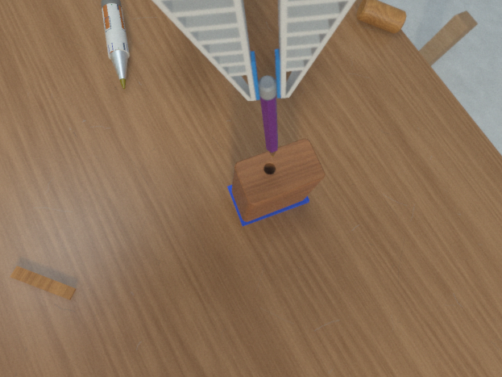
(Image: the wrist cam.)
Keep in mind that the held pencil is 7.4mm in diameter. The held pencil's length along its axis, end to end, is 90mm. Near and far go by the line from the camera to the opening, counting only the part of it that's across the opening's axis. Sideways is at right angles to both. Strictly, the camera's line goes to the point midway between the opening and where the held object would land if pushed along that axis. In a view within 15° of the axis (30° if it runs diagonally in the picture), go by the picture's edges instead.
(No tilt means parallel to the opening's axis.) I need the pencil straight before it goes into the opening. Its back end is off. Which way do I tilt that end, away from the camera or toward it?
Away from the camera.
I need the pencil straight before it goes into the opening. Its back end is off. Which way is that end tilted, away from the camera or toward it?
Toward the camera.
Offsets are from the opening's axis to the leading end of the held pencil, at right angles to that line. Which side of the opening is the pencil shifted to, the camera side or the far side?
The far side, 3 mm.
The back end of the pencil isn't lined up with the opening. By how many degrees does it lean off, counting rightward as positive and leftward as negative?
-8°
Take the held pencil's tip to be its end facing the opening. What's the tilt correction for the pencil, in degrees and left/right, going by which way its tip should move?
8° left
